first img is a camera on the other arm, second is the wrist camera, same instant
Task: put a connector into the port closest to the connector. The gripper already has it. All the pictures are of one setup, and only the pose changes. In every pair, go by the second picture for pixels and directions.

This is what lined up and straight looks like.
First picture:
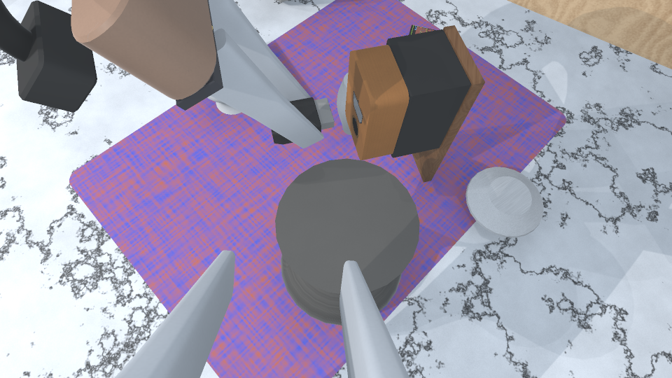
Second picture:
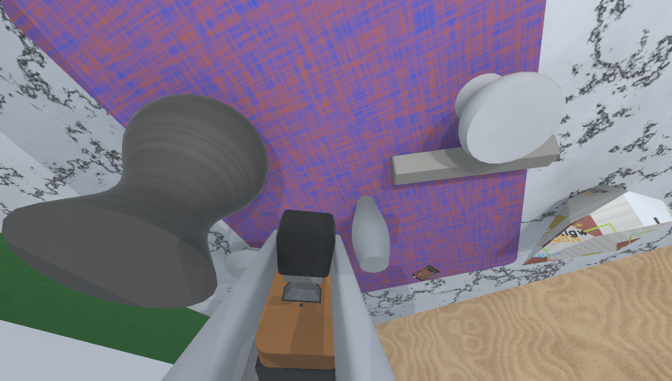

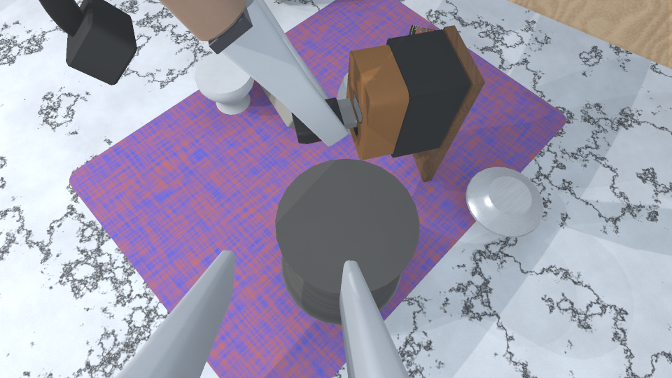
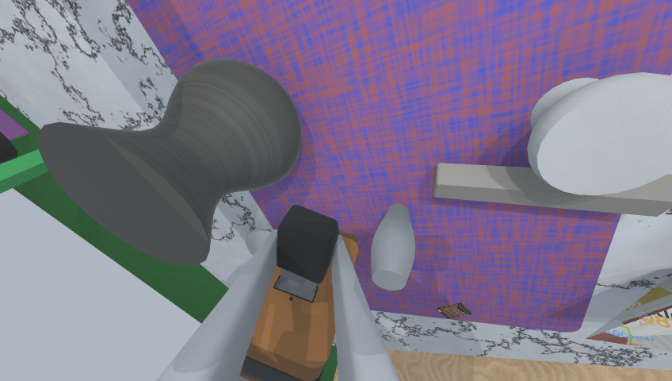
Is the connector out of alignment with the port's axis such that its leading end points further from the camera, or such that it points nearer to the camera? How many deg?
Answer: 1.7° nearer
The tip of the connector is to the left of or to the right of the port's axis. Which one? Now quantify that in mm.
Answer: 1.4 mm right
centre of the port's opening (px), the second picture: (297, 284)
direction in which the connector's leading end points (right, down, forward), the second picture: [-0.18, 0.76, 0.63]
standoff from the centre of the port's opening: 2.9 mm

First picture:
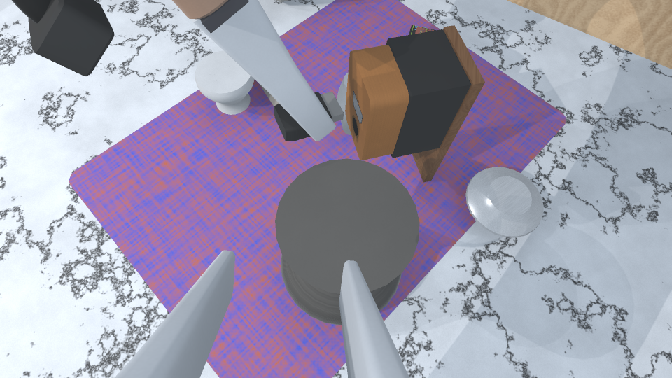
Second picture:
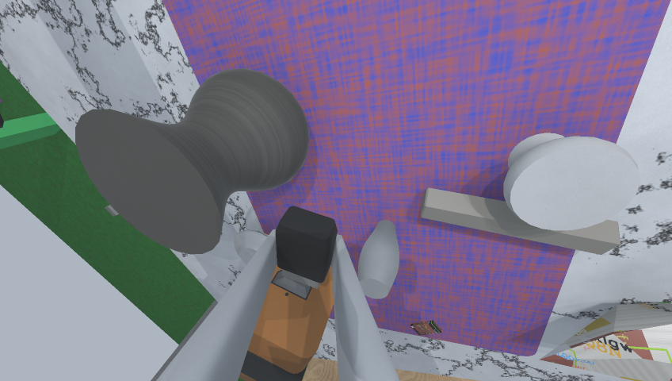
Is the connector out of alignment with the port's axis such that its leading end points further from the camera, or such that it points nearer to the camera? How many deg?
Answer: 4.0° further
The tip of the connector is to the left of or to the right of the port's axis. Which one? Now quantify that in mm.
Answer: 3.9 mm right
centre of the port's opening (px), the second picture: (293, 281)
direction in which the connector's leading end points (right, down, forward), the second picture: [-0.13, 0.75, 0.65]
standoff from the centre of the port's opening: 14.1 mm
